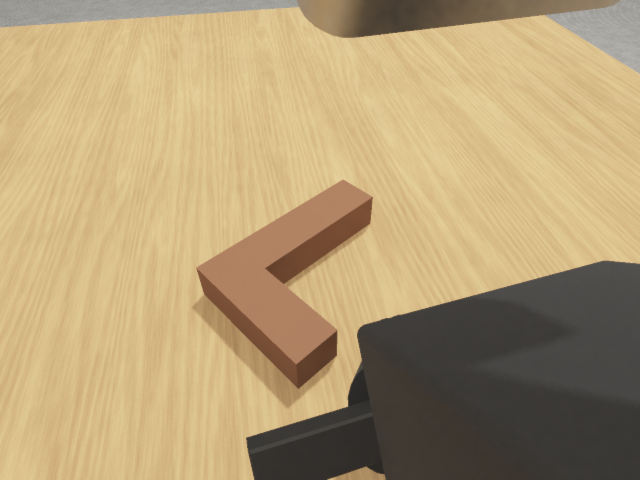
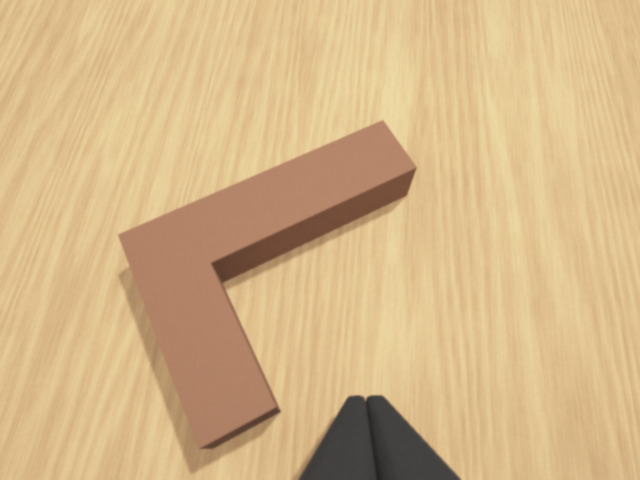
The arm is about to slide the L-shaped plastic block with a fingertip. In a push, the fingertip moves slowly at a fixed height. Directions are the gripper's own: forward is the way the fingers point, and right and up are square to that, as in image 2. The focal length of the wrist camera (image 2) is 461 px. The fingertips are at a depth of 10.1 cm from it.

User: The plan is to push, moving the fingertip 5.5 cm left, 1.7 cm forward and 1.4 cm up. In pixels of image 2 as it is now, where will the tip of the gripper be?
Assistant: (127, 313)

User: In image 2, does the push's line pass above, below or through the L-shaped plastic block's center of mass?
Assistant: Below it

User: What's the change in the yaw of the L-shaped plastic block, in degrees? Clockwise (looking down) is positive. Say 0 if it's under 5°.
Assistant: 50
